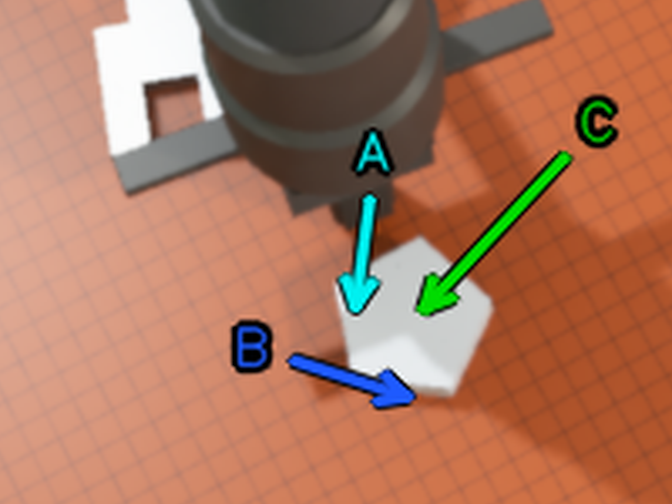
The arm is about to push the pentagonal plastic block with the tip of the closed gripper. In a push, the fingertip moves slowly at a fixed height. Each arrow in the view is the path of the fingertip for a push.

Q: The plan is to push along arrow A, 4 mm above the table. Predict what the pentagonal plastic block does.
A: It slides, and turns counterclockwise by about 20° (seen from above).
